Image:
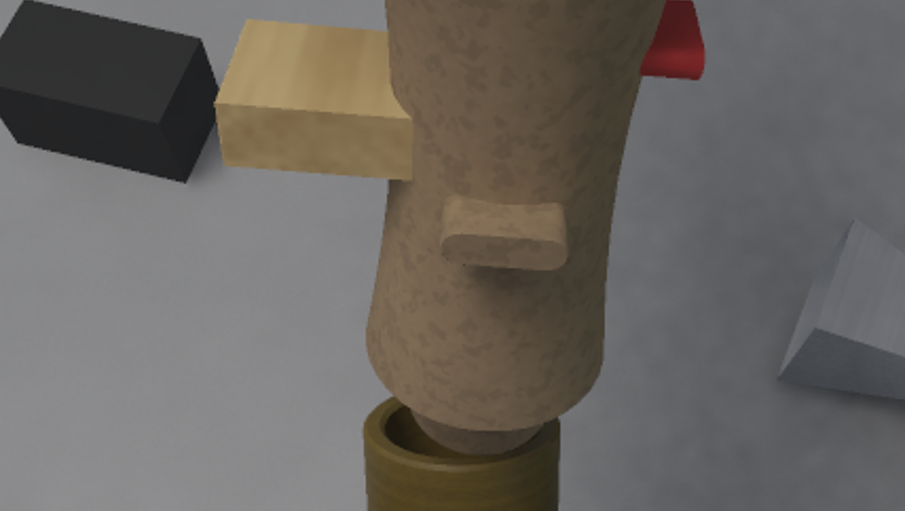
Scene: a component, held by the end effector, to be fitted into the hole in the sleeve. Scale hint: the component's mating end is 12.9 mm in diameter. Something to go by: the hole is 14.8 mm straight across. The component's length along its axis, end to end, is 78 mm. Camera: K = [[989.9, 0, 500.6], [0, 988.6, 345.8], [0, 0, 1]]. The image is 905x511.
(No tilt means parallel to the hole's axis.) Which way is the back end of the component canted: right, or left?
It's canted right.
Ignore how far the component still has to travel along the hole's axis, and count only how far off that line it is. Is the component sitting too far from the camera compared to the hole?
No
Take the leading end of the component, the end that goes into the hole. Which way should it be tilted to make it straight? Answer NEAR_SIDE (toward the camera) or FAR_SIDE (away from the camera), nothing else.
NEAR_SIDE
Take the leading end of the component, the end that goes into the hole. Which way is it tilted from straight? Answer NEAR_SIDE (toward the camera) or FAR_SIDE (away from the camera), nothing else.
FAR_SIDE
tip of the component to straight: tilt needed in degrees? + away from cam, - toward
-25°
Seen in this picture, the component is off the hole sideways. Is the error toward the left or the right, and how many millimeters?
Toward the right, 1.6 mm
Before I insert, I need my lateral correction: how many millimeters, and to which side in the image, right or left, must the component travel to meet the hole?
1.6 mm, left
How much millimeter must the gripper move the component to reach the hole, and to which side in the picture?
1.6 mm to the left
